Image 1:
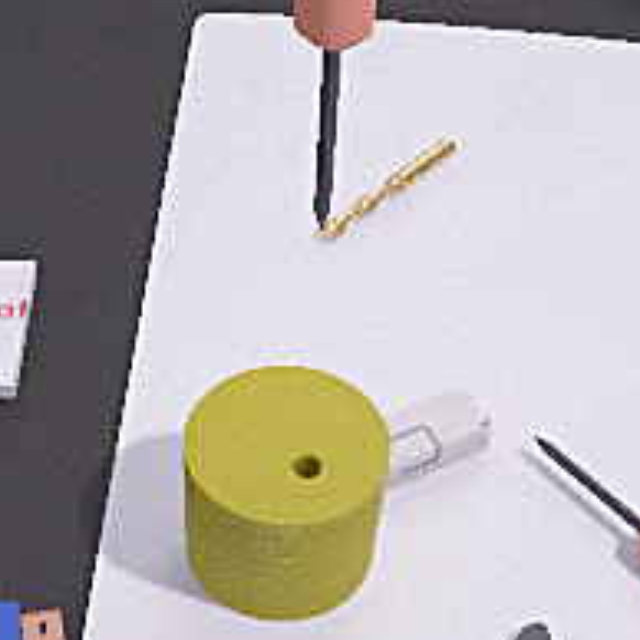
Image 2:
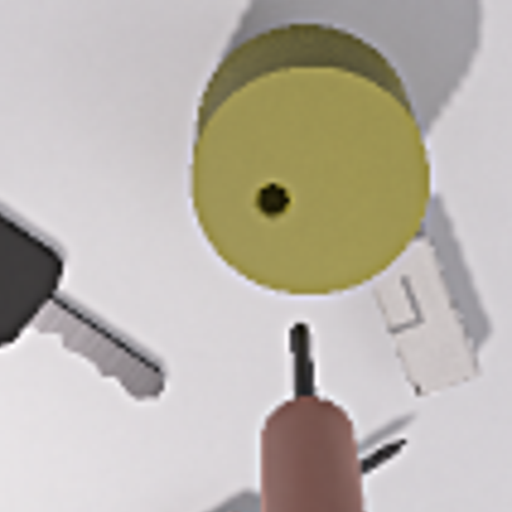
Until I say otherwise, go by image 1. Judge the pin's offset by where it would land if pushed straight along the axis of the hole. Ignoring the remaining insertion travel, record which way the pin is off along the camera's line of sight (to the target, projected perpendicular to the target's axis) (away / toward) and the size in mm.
Away, 2.9 mm

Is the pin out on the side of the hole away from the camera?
Yes

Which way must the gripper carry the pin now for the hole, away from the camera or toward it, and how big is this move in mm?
Toward the camera, 2.9 mm.
